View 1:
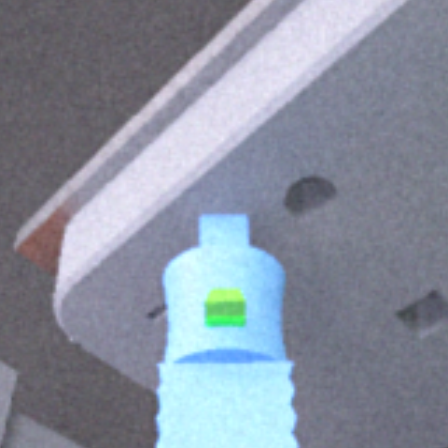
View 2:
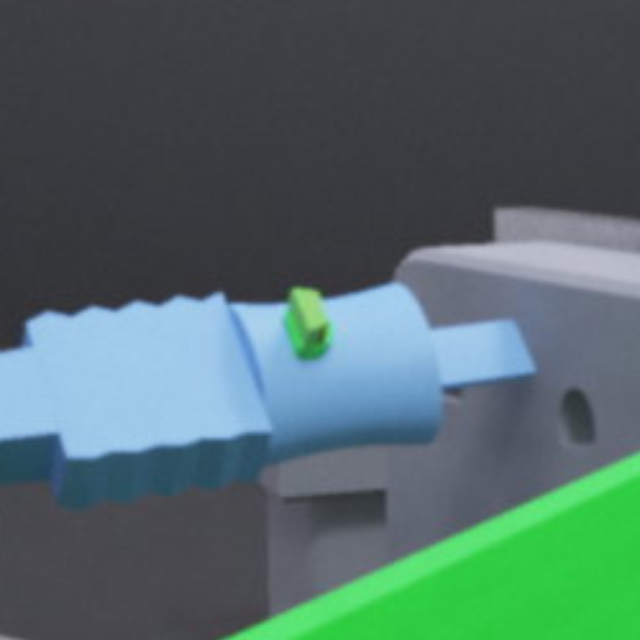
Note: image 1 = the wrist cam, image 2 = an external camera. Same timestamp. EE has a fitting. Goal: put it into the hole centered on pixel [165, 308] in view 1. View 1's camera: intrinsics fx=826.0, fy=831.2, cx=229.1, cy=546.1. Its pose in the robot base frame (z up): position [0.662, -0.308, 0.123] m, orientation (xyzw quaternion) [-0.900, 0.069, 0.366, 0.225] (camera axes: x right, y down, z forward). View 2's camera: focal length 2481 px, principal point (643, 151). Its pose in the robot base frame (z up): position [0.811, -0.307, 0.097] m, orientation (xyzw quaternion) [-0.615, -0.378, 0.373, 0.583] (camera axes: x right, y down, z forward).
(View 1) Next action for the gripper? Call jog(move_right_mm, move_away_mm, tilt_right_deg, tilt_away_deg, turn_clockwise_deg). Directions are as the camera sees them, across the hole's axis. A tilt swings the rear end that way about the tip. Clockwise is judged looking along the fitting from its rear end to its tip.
jog(-7.7, 17.3, -2, -3, -44)

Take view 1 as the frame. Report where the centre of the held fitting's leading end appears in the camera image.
(223, 217)

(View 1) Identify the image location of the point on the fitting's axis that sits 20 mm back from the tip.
(225, 337)

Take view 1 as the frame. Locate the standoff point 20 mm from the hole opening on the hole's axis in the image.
(158, 415)

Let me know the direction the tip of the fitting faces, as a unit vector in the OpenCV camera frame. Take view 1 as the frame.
[-0.01, -0.90, 0.44]

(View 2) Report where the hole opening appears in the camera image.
(446, 390)

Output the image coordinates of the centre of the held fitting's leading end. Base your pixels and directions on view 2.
(523, 348)

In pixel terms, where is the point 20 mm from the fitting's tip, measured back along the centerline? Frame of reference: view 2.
(313, 377)

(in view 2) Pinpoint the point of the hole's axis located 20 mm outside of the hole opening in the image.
(249, 407)

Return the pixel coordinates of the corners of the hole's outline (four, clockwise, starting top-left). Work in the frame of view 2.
(432, 379), (460, 387), (460, 401), (433, 393)

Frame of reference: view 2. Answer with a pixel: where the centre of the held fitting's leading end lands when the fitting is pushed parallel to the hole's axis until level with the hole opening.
(525, 348)

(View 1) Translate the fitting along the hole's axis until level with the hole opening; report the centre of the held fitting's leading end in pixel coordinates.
(223, 216)
